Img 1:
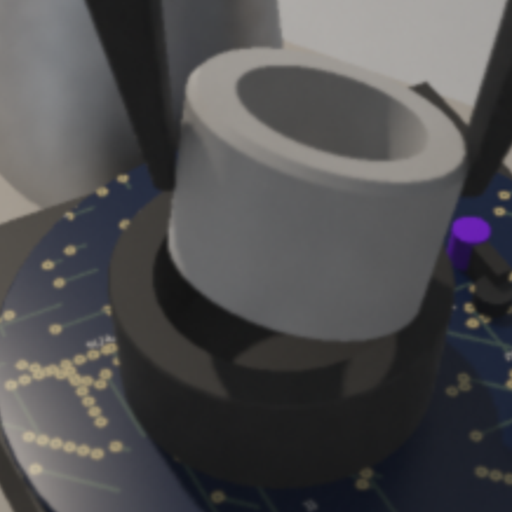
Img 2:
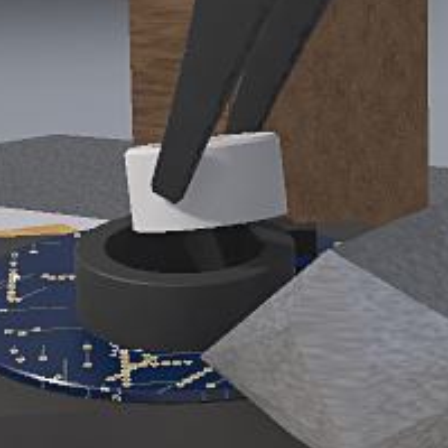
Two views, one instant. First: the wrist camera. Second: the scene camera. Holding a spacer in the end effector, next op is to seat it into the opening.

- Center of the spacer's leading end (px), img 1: [297, 264]
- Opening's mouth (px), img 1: [281, 274]
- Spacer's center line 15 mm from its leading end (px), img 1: [326, 143]
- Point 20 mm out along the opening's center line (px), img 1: [287, 131]
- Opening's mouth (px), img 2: [185, 244]
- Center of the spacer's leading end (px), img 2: [211, 220]
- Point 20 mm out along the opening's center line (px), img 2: [183, 162]
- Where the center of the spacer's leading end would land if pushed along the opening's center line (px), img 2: [211, 244]
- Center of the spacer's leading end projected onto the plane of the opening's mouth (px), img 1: [295, 302]

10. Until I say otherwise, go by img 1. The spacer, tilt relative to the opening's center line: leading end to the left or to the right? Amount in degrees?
Left, 10.2°

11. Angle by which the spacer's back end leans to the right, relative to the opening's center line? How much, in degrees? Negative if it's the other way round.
10.2

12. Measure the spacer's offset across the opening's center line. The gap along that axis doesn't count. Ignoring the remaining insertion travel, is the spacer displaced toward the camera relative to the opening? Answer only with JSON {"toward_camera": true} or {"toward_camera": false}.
{"toward_camera": true}

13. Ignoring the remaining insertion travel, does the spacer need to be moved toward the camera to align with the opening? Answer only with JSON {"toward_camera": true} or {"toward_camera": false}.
{"toward_camera": false}

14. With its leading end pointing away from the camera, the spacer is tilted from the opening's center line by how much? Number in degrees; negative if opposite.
-11.8

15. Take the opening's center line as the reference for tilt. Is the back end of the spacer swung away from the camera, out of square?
Yes

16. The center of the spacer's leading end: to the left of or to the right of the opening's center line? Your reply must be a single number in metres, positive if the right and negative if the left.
0.0022

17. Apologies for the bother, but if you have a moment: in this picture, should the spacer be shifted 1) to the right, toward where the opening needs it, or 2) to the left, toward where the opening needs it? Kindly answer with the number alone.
2

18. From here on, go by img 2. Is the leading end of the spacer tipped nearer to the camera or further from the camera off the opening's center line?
Nearer

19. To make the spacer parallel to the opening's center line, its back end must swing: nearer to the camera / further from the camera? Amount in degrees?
Nearer, 14.5°
